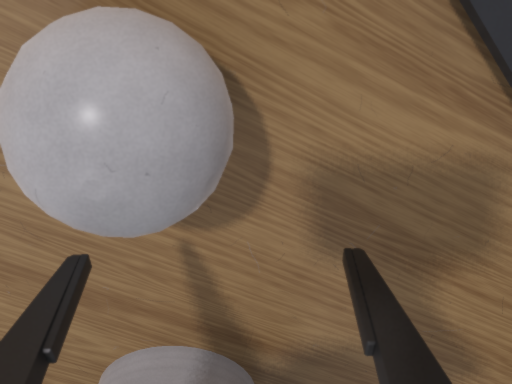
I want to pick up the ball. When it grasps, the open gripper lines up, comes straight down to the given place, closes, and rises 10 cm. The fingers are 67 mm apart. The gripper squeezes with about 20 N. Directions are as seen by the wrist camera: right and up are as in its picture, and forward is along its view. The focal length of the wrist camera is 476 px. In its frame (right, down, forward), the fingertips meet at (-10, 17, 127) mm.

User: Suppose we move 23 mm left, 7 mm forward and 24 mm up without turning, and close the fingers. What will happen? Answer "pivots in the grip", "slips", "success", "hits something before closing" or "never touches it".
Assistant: success

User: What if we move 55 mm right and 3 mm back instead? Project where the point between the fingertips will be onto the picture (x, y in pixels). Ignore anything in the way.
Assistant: (429, 258)

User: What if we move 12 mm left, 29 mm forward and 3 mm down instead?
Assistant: (186, 255)

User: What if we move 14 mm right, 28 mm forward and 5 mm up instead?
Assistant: (268, 228)

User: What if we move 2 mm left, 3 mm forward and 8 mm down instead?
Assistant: (210, 284)

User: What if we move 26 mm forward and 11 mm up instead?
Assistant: (223, 211)

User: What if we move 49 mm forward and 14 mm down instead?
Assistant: (227, 275)

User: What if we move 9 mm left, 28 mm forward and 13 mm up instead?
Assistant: (197, 204)
